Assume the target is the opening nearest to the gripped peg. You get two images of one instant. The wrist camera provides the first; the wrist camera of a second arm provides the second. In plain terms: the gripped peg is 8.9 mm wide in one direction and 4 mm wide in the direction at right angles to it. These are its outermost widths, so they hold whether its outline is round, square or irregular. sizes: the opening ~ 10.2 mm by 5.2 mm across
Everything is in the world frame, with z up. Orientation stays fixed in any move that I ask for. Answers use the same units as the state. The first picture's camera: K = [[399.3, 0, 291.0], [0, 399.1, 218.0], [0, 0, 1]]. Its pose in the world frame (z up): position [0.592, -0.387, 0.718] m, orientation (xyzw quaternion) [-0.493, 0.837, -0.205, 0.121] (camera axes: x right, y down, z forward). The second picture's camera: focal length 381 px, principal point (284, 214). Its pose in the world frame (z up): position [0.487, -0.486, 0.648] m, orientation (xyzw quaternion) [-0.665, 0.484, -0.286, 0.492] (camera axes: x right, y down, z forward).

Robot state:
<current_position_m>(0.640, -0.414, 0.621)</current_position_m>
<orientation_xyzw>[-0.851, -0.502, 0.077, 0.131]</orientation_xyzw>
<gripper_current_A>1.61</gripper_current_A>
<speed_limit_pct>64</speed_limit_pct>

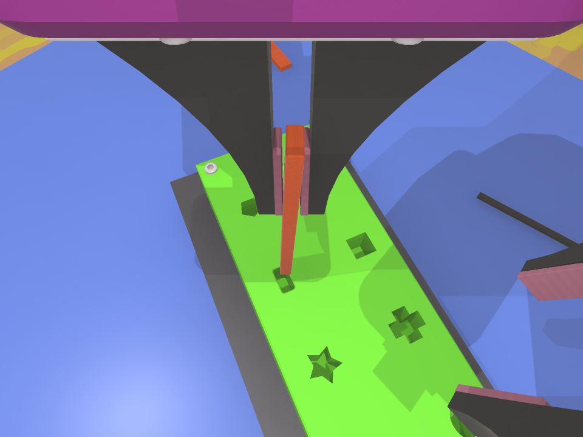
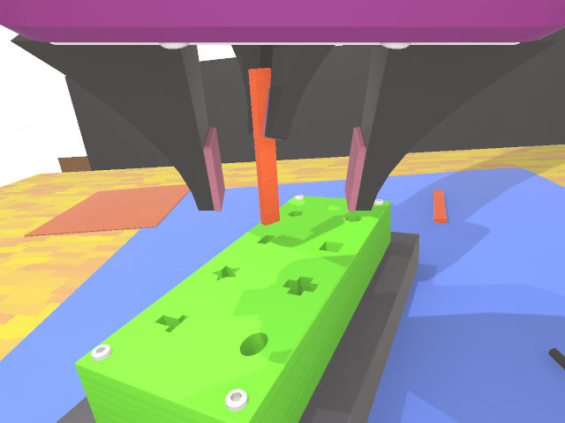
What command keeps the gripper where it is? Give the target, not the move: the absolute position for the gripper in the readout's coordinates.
(0.640, -0.414, 0.621)

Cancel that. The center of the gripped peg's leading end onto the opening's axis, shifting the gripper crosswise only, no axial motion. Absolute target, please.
(0.638, -0.412, 0.621)
